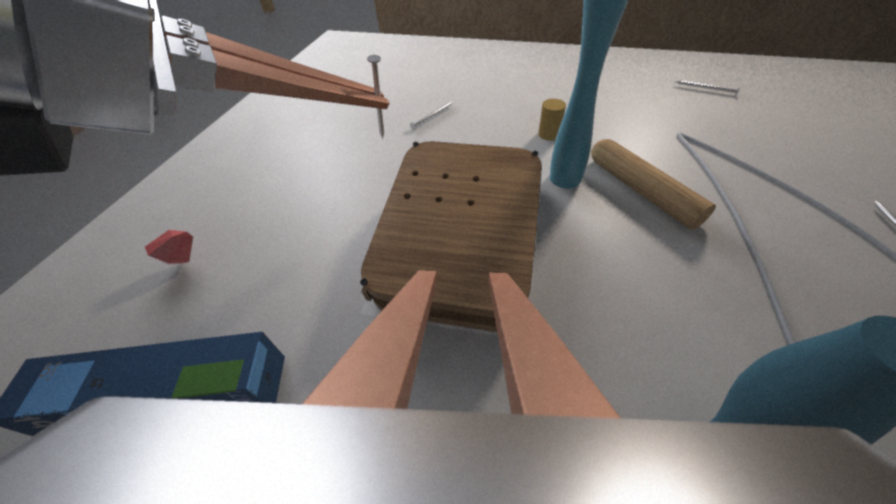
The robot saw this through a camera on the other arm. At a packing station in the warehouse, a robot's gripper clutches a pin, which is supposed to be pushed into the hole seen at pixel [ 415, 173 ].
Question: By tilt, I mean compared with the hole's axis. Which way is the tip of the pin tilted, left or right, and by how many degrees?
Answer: Left, 8 degrees

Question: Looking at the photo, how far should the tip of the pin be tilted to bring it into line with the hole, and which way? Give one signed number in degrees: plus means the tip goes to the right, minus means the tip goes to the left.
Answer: 8°

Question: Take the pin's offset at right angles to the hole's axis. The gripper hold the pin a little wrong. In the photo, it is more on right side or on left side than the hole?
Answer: Left side

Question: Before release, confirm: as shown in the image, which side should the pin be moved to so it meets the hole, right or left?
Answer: Right

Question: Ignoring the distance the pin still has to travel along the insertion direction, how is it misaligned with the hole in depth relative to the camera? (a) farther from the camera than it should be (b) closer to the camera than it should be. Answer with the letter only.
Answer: a

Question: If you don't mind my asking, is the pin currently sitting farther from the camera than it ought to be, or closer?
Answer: farther

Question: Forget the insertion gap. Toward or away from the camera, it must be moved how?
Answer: Toward the camera
